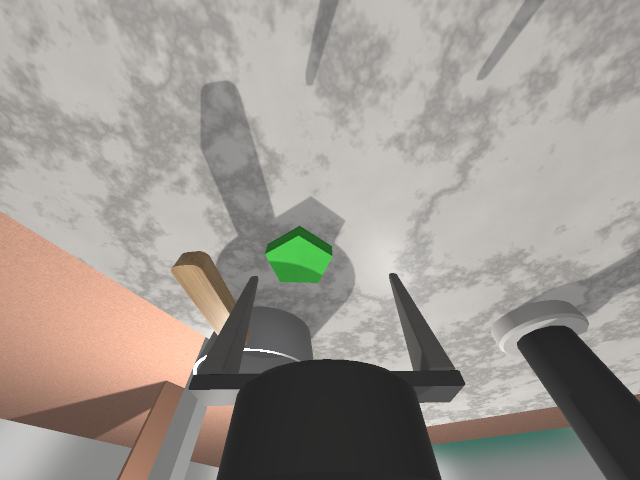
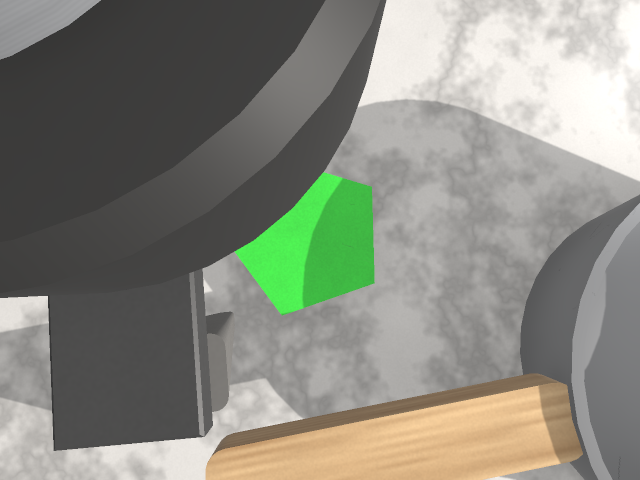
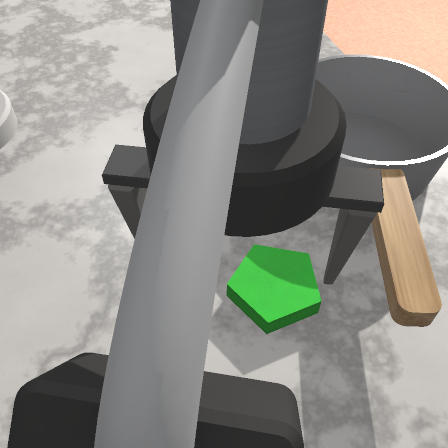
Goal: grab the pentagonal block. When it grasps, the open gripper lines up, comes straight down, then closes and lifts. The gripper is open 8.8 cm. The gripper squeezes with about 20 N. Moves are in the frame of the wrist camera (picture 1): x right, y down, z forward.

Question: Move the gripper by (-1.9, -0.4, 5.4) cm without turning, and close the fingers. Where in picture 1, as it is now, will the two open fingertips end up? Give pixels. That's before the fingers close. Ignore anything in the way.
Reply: (253, 264) and (350, 262)

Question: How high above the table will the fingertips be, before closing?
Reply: 0.7 cm

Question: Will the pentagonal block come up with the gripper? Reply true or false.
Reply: true

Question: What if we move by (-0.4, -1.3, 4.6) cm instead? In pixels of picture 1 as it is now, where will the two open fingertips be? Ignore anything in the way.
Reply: (267, 254) and (368, 252)

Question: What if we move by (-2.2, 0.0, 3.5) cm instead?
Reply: (243, 270) and (349, 268)
